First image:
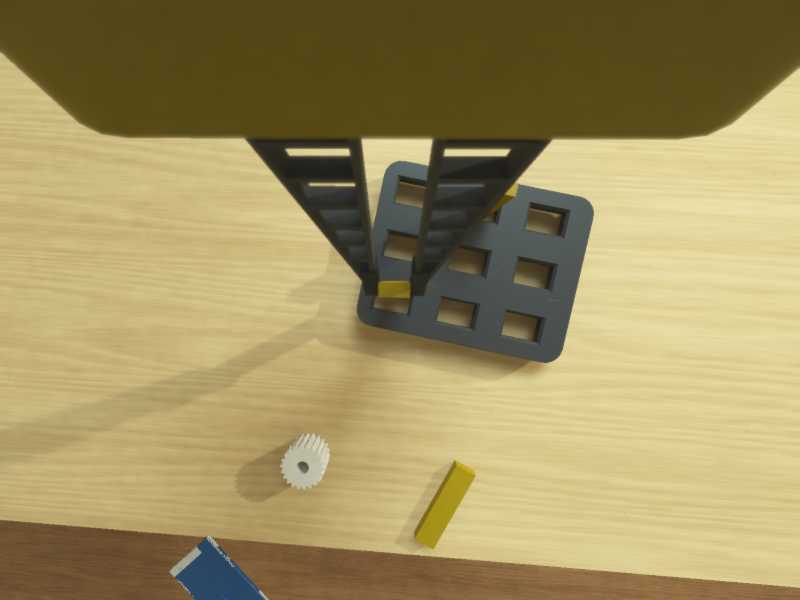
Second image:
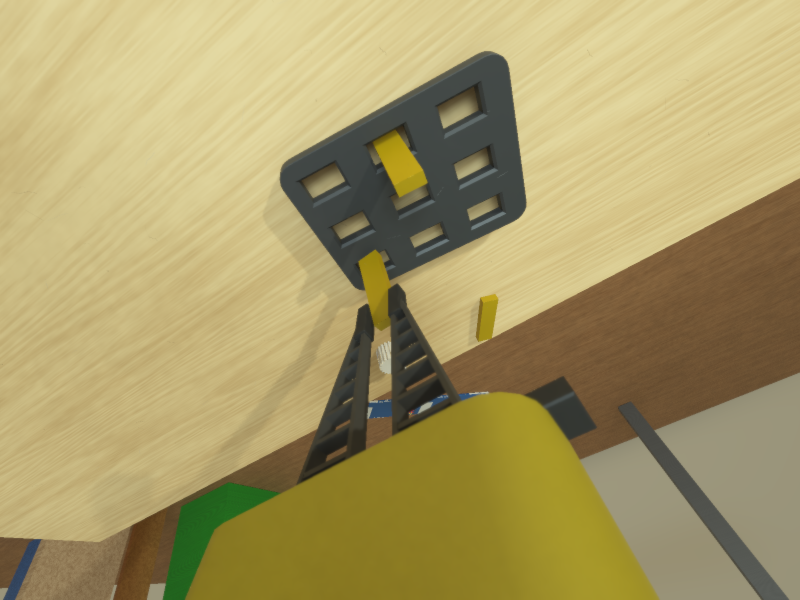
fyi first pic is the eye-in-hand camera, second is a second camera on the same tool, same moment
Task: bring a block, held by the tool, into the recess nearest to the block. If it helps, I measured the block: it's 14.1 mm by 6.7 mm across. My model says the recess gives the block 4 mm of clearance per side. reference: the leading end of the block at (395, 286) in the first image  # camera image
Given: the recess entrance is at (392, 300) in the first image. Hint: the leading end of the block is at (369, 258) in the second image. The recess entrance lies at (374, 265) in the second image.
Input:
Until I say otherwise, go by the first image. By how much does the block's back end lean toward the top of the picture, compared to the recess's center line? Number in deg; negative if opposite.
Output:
-1.3
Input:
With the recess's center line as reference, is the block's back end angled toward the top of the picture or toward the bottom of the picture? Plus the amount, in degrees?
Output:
Down, 1.3°
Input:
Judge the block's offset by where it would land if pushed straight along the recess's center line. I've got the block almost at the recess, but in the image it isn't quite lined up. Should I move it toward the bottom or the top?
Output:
bottom
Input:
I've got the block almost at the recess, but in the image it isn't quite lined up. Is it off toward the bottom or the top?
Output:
top
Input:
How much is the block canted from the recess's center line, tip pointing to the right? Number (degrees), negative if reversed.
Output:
0.7
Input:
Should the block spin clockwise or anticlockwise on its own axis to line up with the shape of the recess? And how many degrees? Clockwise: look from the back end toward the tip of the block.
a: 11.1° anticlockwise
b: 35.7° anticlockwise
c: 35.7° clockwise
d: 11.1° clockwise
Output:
d
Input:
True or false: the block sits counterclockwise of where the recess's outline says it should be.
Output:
True.
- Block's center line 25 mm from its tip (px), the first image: (395, 287)
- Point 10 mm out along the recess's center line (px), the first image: (392, 300)
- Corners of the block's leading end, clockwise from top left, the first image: (384, 280), (407, 281), (407, 292), (384, 291)
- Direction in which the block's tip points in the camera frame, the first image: [0.04, -0.06, 1.00]
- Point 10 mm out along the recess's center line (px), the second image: (377, 275)
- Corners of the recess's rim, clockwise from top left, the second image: (355, 265), (384, 251), (393, 266), (364, 279)
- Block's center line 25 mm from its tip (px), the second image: (376, 283)
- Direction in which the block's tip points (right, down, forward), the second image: [-0.21, -0.70, 0.69]
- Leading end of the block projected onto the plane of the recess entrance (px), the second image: (369, 257)
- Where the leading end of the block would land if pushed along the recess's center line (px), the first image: (395, 286)
